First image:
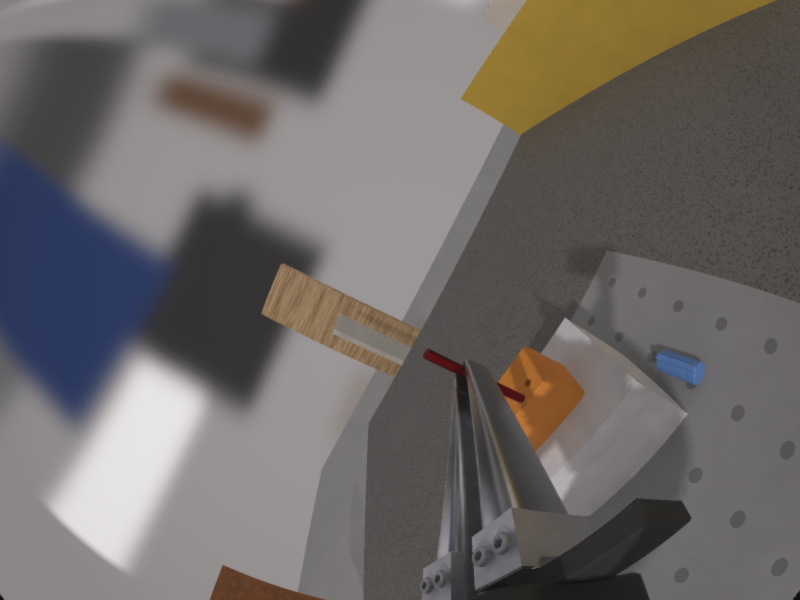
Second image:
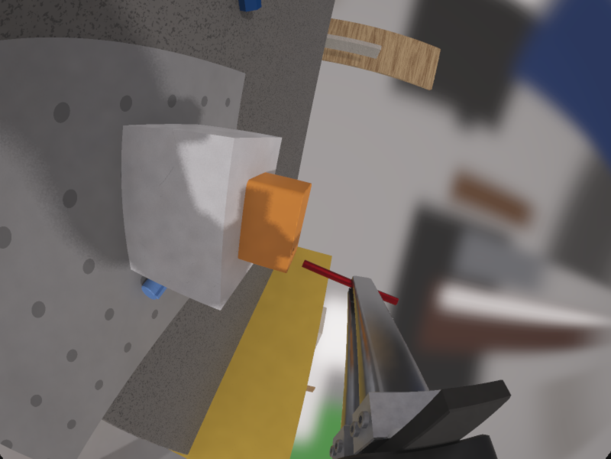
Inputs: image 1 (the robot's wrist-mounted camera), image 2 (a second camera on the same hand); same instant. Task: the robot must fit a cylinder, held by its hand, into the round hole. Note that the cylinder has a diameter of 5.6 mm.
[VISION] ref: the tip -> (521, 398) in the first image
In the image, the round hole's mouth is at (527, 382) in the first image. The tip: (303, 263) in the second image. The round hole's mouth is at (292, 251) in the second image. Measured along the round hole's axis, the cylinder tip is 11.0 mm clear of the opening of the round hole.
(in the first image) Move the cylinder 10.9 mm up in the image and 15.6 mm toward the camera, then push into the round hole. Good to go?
Not yet. That move goes the wrong way. Tilt the cylinder's tail end 2 deg down in the image and 9 deg away from the camera, pivoting on its tip. Shift the cylinder 10.9 mm up in the image and 15.6 mm away from the camera. Then slide it straight in.
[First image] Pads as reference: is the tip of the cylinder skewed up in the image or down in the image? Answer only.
Down
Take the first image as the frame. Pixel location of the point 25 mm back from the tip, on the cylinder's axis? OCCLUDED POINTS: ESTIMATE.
(493, 385)
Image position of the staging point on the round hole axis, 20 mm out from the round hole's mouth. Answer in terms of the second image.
(317, 258)
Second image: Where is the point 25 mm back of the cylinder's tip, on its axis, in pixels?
(336, 277)
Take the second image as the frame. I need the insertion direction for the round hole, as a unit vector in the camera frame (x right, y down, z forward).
[-0.96, -0.26, 0.07]
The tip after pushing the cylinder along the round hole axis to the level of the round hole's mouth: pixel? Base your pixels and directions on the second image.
(288, 259)
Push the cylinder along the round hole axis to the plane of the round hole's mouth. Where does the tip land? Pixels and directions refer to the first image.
(534, 403)
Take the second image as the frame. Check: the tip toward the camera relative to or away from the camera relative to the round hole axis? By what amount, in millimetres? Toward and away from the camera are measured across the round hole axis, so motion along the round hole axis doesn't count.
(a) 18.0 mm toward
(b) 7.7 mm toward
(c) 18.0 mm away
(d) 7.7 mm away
a
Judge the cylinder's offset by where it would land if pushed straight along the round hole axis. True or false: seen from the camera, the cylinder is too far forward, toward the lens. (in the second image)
True
